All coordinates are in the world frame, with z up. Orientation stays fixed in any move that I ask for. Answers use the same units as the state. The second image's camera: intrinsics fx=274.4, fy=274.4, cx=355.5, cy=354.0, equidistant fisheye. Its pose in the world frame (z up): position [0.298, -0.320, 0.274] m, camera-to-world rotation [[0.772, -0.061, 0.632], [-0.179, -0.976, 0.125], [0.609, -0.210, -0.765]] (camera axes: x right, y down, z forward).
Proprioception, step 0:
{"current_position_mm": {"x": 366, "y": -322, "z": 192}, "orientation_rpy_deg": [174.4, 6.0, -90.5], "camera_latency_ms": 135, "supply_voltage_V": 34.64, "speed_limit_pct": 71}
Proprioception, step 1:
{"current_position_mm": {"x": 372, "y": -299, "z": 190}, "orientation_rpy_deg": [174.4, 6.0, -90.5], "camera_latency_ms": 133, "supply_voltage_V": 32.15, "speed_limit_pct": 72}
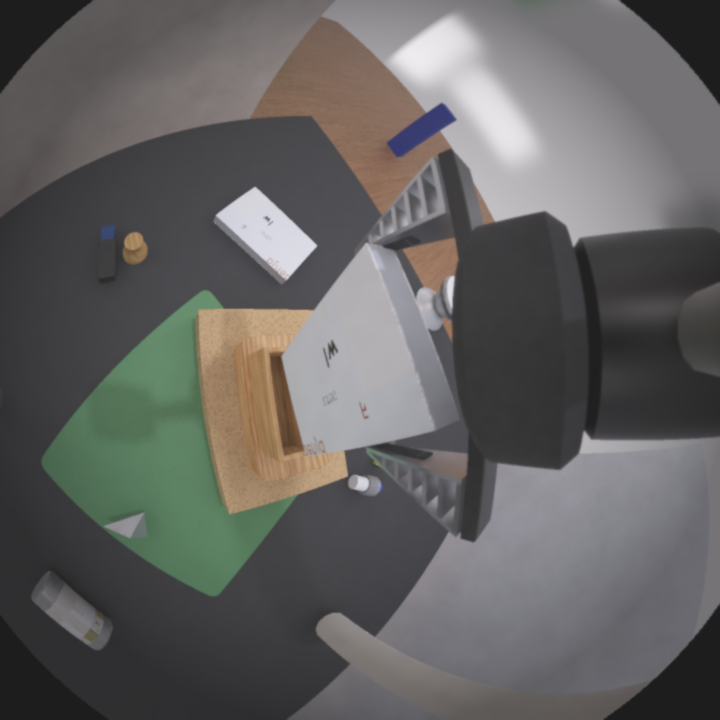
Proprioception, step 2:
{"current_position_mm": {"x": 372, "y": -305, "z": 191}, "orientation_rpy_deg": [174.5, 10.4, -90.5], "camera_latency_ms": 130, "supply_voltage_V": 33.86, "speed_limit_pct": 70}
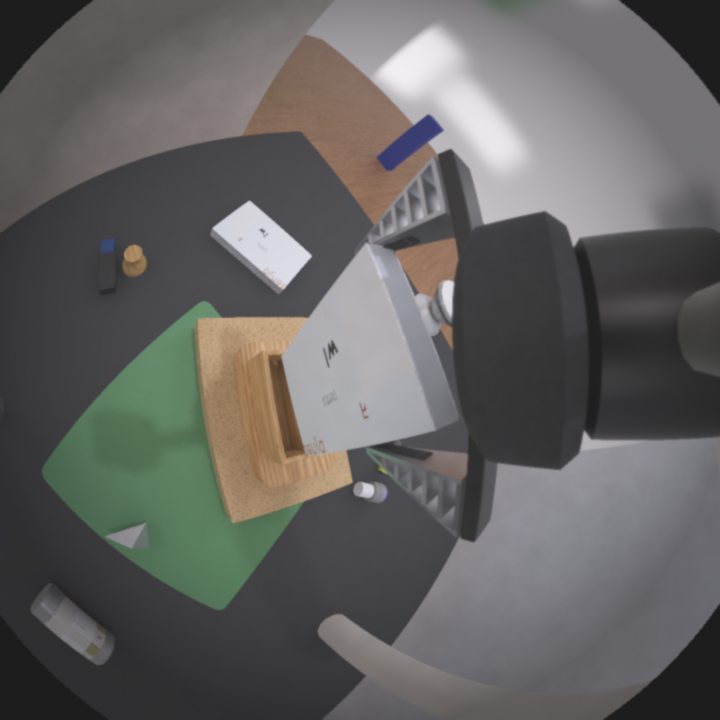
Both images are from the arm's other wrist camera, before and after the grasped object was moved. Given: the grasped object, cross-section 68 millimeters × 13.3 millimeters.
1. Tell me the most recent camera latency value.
130 ms

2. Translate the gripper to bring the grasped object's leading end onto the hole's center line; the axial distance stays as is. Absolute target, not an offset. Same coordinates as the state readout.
{"x": 369, "y": -305, "z": 191}

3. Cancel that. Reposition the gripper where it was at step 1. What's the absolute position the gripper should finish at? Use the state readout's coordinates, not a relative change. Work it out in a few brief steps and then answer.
Now at {"x": 372, "y": -305, "z": 191}
Move by {"x": 0, "y": 6, "z": -1}
x: 372 + 0 = 372
y: -305 + 6 = -299
z: 191 - 1 = 190
Answer: {"x": 372, "y": -299, "z": 190}
